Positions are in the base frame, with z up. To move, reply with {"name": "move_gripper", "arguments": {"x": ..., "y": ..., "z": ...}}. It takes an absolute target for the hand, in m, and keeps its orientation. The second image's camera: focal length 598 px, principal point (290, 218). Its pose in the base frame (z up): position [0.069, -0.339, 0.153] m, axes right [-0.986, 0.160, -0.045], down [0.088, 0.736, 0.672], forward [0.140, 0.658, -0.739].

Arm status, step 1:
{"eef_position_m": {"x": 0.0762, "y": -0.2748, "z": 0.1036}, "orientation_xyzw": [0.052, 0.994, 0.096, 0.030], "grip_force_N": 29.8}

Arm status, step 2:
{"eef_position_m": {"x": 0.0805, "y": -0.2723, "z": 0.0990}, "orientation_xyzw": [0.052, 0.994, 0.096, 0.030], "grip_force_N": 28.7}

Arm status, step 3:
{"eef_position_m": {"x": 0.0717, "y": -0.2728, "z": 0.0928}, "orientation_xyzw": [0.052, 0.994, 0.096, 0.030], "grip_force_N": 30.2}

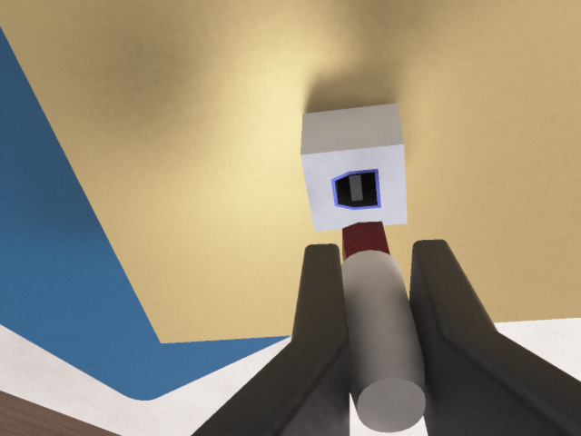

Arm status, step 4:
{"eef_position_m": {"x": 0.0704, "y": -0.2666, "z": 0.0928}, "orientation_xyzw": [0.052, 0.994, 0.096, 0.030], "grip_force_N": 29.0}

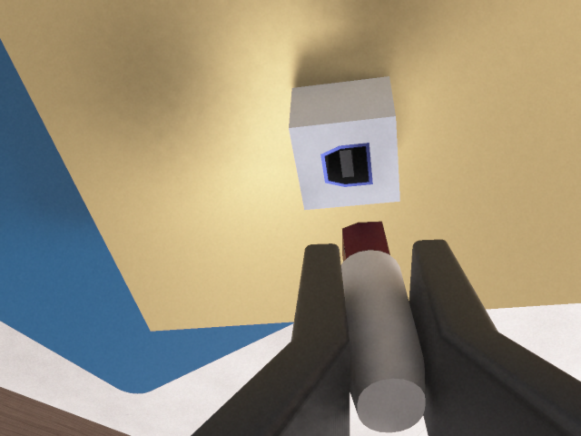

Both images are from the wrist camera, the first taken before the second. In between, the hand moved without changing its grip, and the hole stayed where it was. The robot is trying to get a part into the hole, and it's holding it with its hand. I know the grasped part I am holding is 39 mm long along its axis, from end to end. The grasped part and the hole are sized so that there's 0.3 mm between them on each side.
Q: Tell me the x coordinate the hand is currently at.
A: 0.0704 m
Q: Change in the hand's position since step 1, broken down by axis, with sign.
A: {"x": -0.0058, "y": 0.0082, "z": -0.0108}
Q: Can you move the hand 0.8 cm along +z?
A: {"name": "move_gripper", "arguments": {"x": 0.0704, "y": -0.2666, "z": 0.1008}}
